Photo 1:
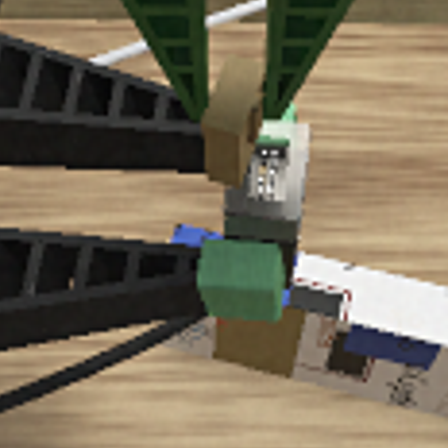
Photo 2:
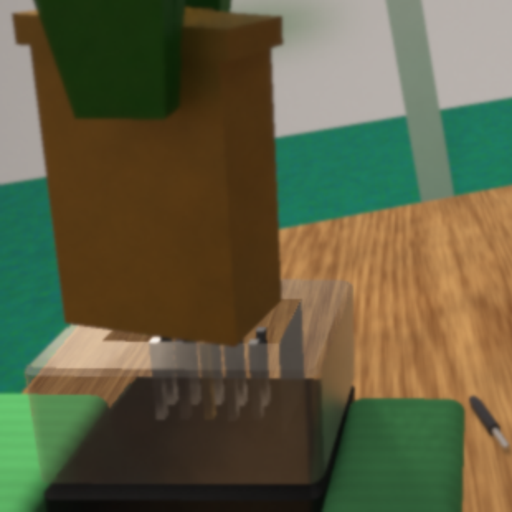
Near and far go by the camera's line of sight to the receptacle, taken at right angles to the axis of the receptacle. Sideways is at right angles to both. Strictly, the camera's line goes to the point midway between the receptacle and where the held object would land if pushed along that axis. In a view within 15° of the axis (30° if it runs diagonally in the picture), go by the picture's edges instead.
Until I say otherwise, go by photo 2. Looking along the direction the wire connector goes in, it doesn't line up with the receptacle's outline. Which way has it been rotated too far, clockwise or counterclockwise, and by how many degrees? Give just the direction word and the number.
clockwise 11

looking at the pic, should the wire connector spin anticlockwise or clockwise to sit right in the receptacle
anticlockwise

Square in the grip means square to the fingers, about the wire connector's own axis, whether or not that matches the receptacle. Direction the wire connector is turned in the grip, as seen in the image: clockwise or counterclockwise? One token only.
clockwise

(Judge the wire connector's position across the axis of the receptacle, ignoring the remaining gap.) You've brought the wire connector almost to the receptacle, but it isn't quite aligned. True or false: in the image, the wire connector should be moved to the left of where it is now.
False

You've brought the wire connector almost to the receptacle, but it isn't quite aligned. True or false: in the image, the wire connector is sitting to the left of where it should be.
True

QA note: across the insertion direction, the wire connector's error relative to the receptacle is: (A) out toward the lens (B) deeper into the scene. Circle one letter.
A
